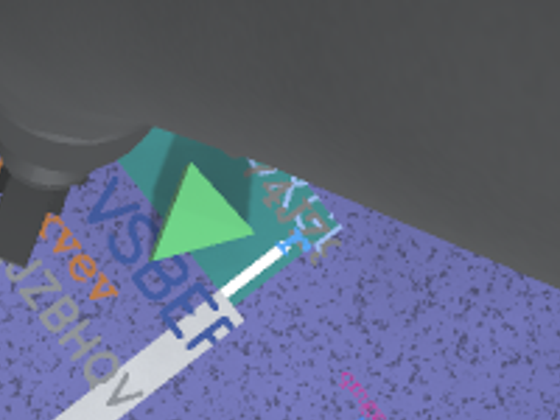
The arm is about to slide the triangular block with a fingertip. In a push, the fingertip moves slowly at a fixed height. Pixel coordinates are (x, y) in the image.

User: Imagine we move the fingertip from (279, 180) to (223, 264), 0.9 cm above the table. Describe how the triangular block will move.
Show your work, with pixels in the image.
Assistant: In the image, it goes mostly down.
The center of mass is at (196, 220).
The push's line passes right of the center of mass.
Pushing down, right of the center of mass, turns it clockwise.
Answer: It slides, and turns clockwise by about 55° (seen from above).
